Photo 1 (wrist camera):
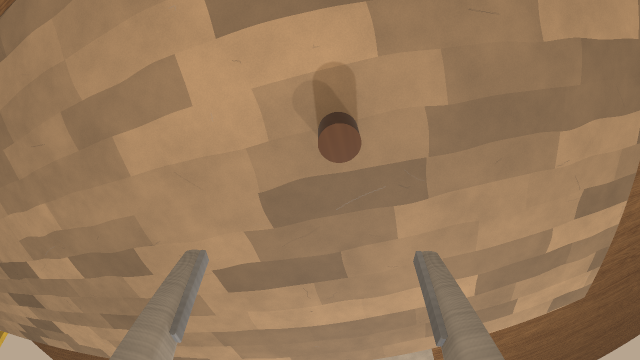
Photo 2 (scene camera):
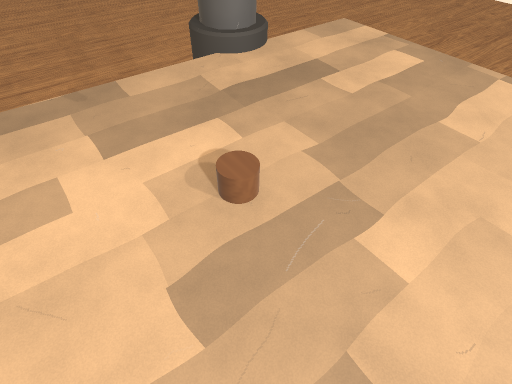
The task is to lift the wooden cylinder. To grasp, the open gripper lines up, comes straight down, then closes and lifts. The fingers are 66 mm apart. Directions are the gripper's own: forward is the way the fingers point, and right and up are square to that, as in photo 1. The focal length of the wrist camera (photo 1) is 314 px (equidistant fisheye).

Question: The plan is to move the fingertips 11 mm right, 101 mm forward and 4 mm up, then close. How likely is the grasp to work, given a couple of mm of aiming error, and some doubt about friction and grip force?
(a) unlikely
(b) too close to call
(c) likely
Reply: b
